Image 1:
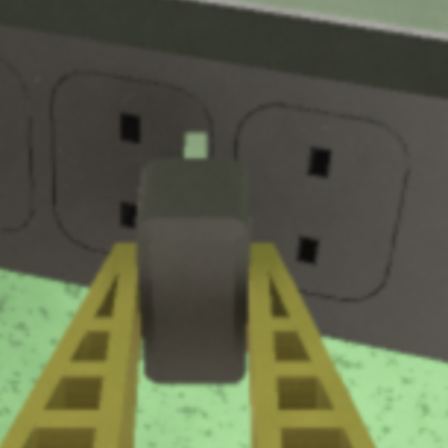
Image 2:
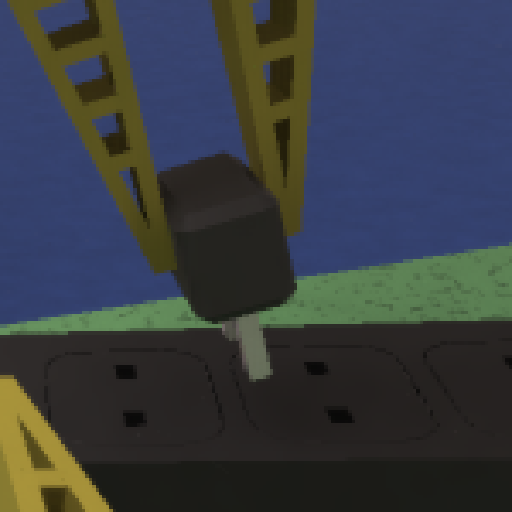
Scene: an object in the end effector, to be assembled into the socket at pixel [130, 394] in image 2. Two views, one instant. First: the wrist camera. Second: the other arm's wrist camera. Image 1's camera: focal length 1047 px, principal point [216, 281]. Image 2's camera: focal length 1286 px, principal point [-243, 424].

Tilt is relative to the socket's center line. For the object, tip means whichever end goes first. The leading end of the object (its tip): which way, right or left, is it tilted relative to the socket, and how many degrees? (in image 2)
Right, 15°
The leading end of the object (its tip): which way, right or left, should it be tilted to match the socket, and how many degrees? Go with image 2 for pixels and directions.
Left, 15°
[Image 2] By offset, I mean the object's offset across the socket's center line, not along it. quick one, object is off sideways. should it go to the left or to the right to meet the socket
to the left
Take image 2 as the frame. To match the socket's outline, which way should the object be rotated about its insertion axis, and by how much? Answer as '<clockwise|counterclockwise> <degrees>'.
clockwise 3
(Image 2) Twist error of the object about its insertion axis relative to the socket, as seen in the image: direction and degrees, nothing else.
counterclockwise 3°
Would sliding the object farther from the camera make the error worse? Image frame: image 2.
No
